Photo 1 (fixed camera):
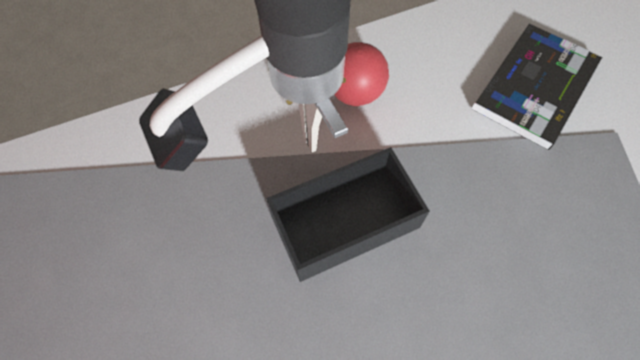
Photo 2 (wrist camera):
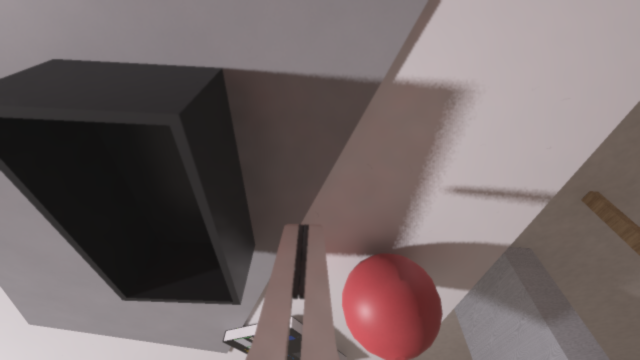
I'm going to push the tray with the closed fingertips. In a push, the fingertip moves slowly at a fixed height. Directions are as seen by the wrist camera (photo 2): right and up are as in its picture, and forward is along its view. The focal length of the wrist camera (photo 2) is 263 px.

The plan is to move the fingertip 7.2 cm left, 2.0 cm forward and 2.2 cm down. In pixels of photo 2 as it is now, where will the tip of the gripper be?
(176, 259)

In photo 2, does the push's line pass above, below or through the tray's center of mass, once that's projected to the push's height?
Below it

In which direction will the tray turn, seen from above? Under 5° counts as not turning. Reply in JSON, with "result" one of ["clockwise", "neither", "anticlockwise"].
{"result": "clockwise"}
